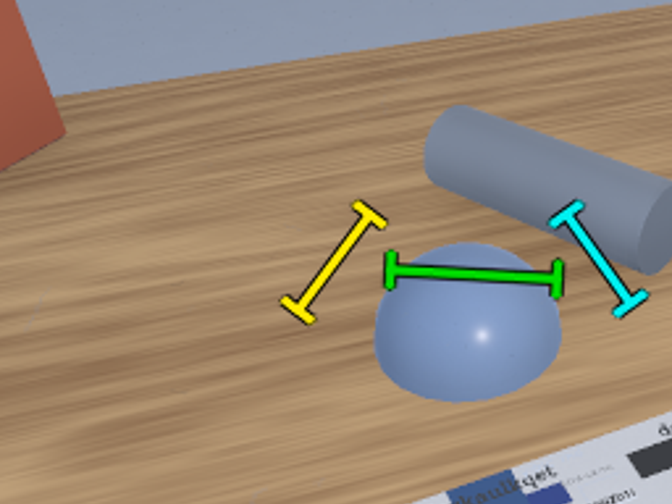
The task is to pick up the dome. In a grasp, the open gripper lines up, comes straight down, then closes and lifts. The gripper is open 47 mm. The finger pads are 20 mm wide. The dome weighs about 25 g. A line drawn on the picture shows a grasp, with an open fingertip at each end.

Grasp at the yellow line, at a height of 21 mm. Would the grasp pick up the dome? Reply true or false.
false
